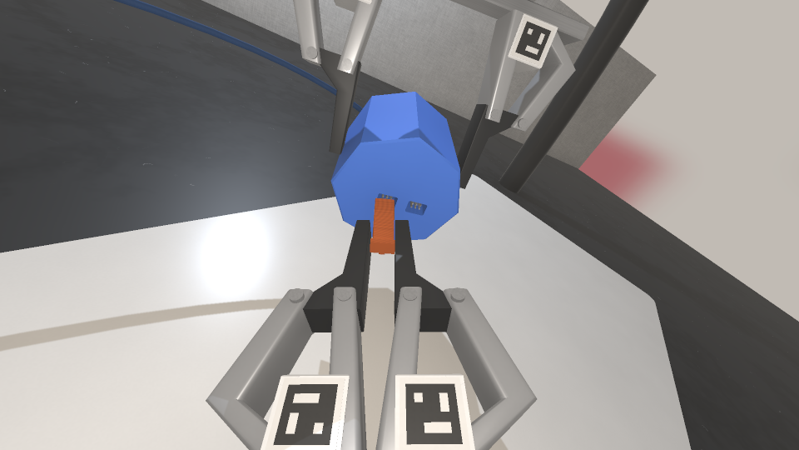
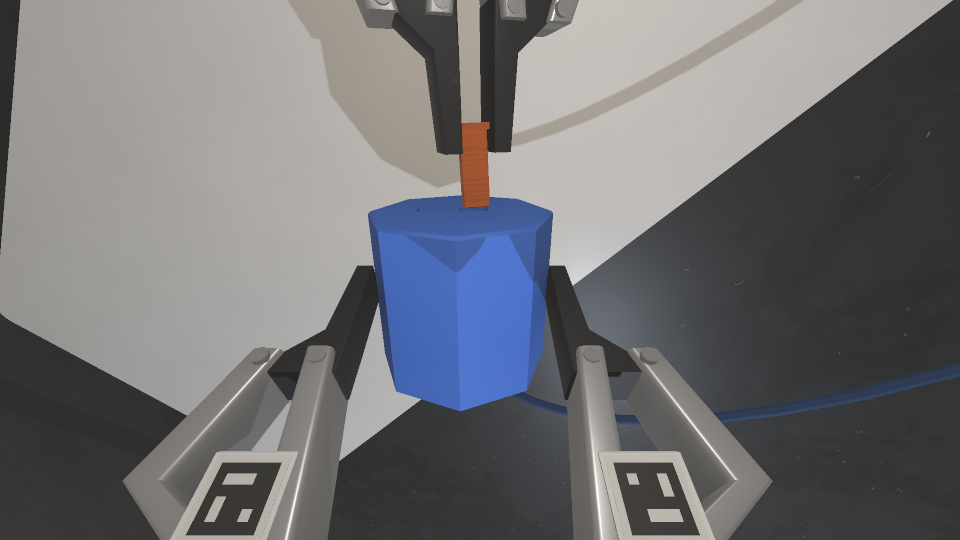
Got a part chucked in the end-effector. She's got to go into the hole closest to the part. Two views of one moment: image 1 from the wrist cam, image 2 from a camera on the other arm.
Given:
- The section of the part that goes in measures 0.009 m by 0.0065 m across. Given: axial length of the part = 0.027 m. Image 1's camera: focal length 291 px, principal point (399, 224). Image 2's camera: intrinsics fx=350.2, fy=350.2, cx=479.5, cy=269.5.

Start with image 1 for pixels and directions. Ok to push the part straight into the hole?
Not yet. Tilt the part's rear end 6 deg toward the viewer, pivoting on its leading end. Roll it 9 deg clockwise, as seen from its rear end. Shift the part 0.0010 m to the right and 0.0010 m toward the viewer. Then push it straight in.

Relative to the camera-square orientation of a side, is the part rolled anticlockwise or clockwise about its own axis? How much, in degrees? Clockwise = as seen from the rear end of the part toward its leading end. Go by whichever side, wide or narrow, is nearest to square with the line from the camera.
clockwise, 4 deg
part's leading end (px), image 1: (384, 203)
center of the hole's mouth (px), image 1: (386, 201)
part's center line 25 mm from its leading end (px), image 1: (382, 244)
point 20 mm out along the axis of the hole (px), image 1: (384, 229)
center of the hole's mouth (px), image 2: (473, 208)
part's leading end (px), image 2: (475, 206)
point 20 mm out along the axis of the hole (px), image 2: (473, 147)
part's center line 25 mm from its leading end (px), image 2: (471, 129)
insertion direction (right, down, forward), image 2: [0.00, 0.93, 0.37]
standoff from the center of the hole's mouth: 0.0006 m
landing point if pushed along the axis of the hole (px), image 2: (475, 208)
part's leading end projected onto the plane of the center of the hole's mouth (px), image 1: (384, 202)
